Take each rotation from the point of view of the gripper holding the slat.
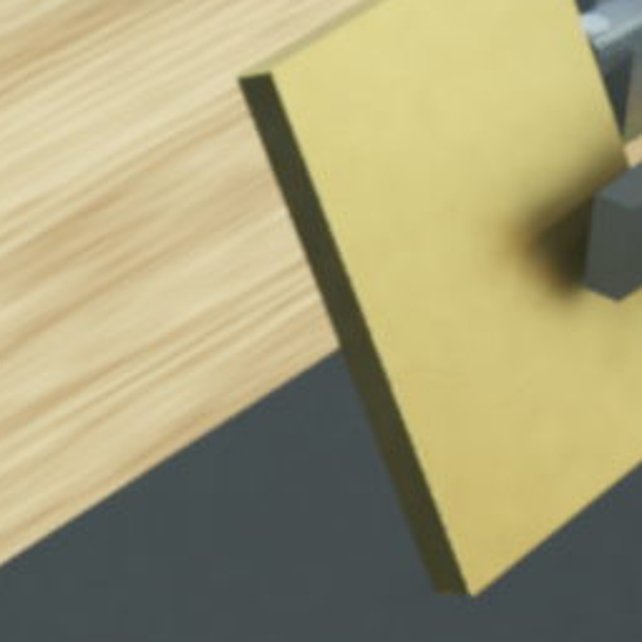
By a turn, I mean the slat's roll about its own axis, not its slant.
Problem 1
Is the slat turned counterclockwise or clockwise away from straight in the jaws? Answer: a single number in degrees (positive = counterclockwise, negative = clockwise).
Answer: -29

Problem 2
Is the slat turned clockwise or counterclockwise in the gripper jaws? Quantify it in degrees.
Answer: clockwise, 29 deg
